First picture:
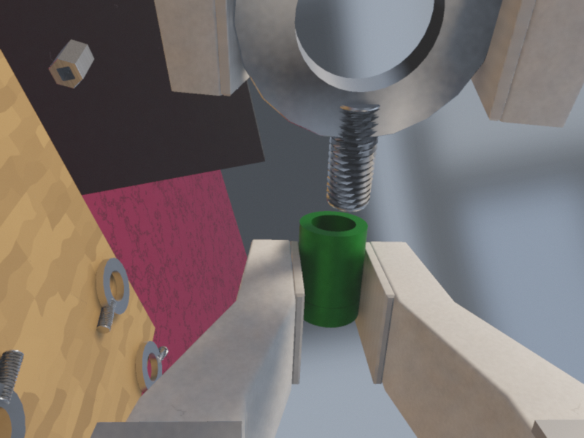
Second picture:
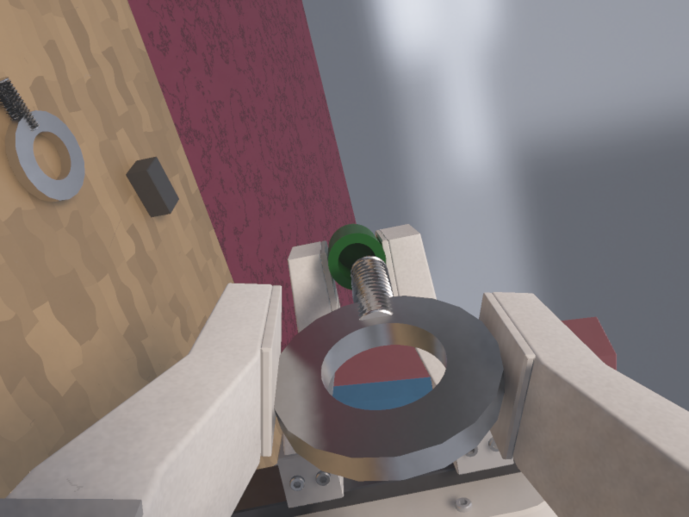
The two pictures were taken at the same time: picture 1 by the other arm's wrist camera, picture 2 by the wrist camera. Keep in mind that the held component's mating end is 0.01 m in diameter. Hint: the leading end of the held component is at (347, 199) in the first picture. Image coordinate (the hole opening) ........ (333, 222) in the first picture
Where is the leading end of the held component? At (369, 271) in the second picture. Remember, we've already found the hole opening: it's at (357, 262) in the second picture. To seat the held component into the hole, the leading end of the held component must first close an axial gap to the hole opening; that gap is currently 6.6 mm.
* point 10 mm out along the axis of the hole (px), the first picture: (336, 182)
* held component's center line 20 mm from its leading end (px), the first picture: (355, 119)
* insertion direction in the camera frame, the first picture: [-0.04, 0.93, 0.36]
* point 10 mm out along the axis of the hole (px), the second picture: (359, 269)
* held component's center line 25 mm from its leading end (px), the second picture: (378, 329)
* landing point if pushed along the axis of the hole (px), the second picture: (367, 266)
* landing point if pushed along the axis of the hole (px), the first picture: (345, 226)

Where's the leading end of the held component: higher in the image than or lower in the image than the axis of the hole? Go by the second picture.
lower

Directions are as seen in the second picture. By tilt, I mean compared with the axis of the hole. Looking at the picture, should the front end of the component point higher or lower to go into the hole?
lower

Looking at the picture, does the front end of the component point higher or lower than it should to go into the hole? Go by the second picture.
higher
